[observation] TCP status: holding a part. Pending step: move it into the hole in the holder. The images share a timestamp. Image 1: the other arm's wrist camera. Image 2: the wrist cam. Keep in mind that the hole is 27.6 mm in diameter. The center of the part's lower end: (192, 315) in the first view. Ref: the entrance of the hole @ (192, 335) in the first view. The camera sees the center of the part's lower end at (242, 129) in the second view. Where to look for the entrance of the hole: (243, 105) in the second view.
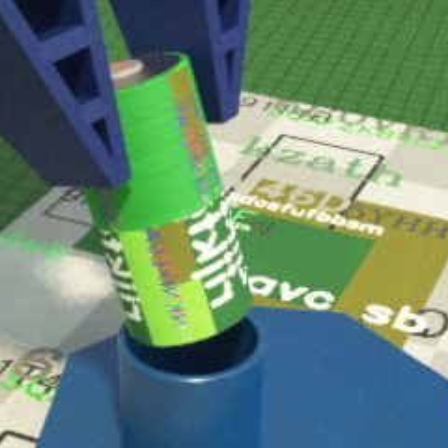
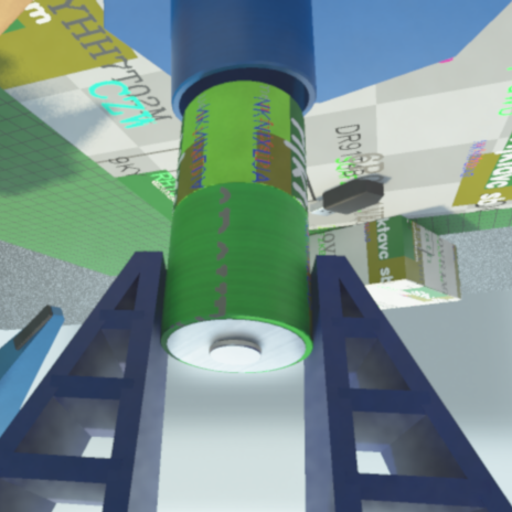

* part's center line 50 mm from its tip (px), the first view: (119, 74)
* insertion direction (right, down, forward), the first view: [-0.05, 0.78, 0.62]
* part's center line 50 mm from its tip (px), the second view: (235, 348)
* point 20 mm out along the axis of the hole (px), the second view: (246, 195)
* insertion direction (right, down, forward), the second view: [-0.01, -0.99, 0.16]
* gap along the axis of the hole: 5.3 mm
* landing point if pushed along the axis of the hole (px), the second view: (241, 106)
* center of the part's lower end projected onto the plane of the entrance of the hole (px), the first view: (191, 337)
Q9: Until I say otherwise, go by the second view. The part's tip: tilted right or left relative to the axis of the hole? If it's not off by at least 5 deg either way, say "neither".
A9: neither
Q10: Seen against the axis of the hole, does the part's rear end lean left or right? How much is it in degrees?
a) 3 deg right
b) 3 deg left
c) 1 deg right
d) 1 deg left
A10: b
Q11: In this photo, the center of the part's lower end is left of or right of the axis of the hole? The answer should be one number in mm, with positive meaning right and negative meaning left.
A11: -0.4
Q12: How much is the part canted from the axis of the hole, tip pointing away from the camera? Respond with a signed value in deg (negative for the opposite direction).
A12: 18
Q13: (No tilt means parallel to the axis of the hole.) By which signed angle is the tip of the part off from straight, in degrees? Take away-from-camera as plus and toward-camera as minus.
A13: +18°
